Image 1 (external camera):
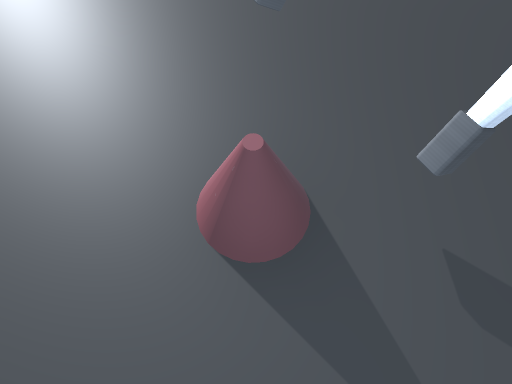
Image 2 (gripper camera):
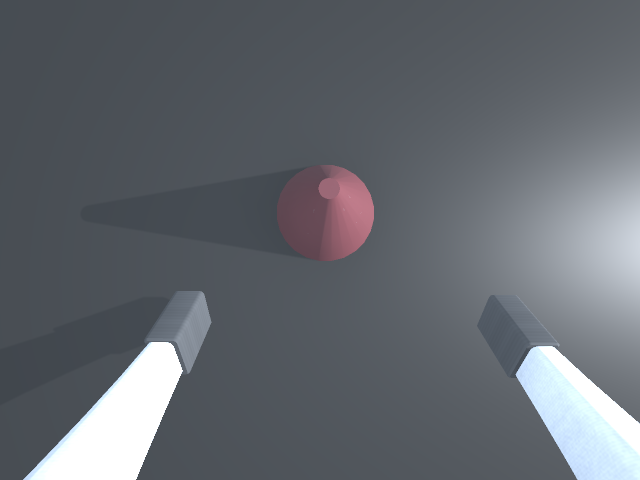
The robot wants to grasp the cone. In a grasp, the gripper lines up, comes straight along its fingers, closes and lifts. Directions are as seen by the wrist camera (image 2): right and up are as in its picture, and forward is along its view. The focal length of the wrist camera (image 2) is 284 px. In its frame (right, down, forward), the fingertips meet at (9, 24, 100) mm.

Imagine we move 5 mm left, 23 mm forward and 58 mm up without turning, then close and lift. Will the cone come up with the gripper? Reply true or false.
false
